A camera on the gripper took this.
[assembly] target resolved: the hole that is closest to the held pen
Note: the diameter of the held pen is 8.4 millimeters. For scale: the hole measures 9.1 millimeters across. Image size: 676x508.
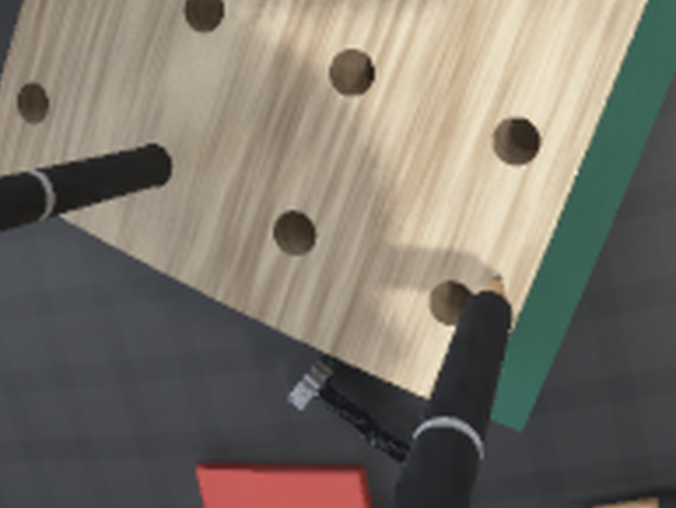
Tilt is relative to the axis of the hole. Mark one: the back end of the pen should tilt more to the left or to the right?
left
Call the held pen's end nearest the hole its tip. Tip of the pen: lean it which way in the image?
Right
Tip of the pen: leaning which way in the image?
Left
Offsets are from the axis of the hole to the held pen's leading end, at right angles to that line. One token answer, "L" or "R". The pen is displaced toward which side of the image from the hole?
R
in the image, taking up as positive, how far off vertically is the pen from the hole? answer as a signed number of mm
+5.9 mm
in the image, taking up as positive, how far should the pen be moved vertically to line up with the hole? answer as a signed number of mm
-5.9 mm
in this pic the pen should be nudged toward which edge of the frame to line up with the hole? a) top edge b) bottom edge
b
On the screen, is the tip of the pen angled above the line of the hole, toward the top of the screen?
Yes
